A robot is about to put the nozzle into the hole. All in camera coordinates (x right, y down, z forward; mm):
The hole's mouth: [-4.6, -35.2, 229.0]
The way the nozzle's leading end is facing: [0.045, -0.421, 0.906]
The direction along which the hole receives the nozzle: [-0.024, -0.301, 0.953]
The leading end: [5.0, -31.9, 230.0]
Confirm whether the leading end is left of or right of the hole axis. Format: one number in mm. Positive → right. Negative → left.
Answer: 9.6

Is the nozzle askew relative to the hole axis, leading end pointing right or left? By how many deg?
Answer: 3.9 deg right

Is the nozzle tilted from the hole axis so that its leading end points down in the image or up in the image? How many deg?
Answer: 7.4 deg up

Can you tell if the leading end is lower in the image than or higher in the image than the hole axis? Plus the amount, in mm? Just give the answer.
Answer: 3.4 mm lower
